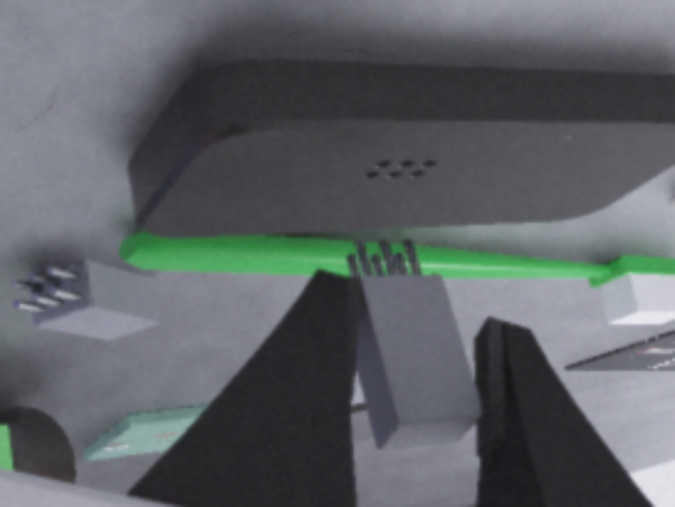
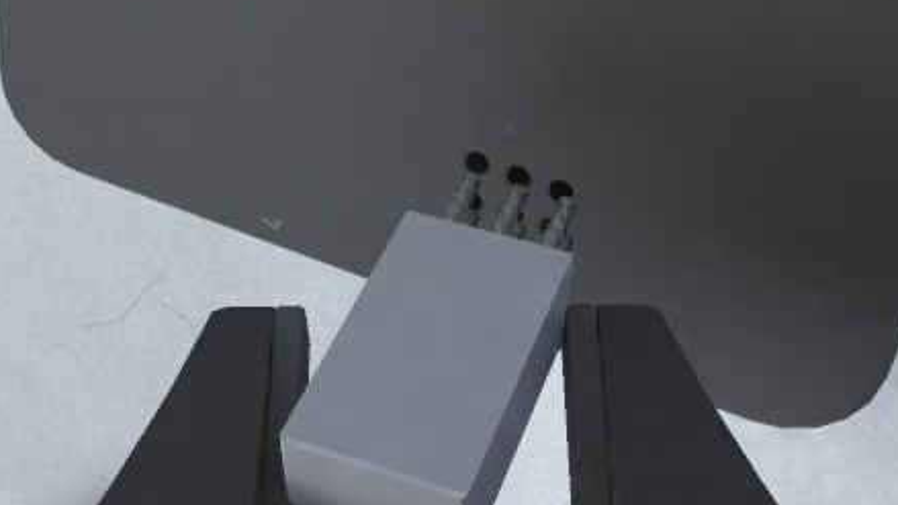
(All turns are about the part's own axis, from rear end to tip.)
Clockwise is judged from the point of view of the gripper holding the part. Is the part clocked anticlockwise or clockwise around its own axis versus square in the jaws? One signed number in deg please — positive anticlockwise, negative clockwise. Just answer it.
0
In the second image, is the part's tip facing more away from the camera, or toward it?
Away
